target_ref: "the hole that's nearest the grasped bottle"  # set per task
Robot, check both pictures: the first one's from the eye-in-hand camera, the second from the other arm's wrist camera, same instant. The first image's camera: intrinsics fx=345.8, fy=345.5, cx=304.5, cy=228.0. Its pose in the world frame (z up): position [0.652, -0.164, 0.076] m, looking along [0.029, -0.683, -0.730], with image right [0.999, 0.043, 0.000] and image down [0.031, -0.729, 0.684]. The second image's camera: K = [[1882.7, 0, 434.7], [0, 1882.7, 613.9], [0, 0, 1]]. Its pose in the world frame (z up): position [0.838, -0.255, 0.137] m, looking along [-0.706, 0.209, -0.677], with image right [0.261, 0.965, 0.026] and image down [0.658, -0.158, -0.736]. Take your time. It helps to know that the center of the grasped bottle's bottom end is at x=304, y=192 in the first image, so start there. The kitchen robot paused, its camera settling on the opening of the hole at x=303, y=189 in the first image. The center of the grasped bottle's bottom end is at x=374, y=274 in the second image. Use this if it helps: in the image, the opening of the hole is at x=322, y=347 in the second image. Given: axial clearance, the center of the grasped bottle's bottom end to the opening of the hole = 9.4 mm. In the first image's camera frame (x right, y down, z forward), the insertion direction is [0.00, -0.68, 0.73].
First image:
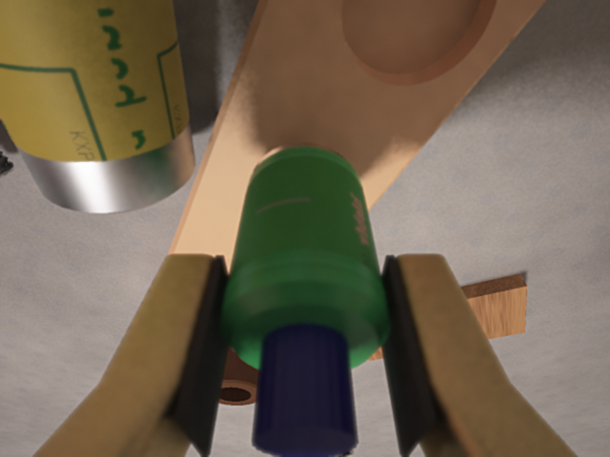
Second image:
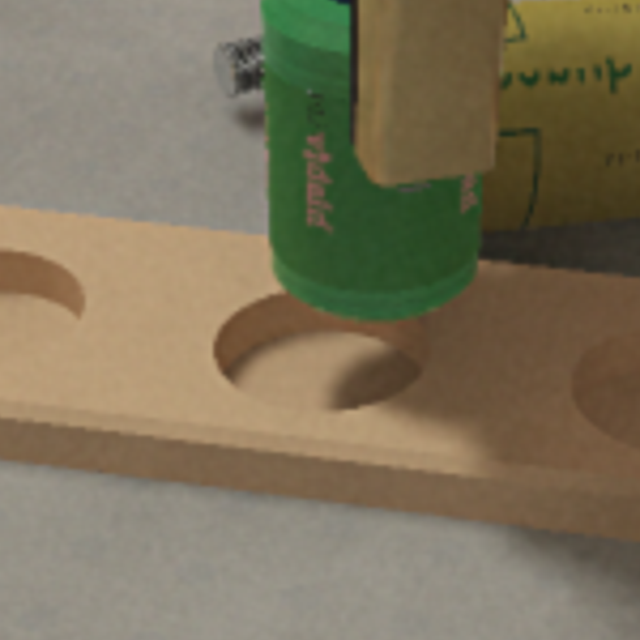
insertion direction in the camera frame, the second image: [-0.03, 0.74, 0.68]
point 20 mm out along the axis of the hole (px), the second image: x=319, y=199
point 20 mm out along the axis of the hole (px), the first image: x=303, y=248
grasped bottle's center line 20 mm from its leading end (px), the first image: x=304, y=262
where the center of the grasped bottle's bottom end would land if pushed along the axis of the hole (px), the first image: x=304, y=167
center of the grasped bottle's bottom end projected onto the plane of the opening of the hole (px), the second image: x=374, y=340
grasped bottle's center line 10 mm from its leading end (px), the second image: x=374, y=198
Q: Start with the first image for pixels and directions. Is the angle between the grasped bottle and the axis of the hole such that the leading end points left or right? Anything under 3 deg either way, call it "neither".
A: neither
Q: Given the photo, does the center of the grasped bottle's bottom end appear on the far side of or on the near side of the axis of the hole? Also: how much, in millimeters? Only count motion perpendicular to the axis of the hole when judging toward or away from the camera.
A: 6.4 mm to the near side
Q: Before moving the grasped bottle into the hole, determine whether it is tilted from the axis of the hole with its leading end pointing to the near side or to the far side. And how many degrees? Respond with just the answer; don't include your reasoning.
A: 0 deg
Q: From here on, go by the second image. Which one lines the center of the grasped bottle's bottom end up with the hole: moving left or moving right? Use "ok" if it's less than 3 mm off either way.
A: left
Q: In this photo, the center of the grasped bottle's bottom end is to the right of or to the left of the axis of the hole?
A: right
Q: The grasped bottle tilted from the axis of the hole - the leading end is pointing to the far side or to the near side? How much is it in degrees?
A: 0 deg
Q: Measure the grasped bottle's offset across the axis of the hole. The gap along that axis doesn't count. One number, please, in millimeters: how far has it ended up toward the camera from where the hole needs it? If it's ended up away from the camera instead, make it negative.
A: -1.3 mm
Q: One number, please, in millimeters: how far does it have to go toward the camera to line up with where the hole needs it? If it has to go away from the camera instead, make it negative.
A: +1.3 mm
